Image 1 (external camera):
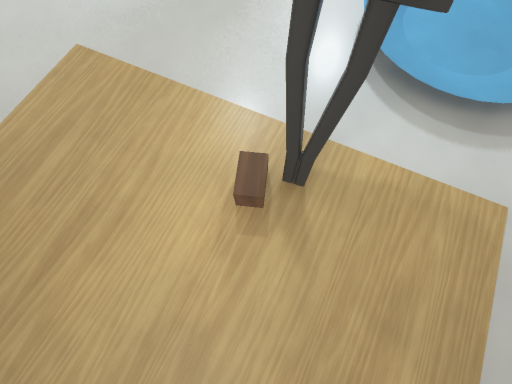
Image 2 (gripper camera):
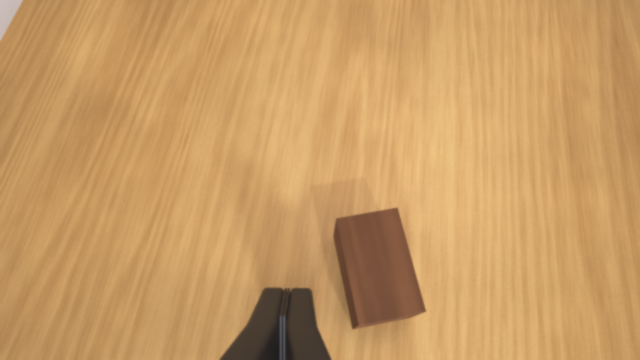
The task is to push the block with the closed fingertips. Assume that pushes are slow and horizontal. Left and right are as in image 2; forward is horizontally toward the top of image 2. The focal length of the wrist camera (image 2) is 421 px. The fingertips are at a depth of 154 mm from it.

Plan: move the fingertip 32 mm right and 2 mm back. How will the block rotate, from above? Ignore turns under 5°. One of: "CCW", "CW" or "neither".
CCW

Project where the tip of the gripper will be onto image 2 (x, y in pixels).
[373, 320]
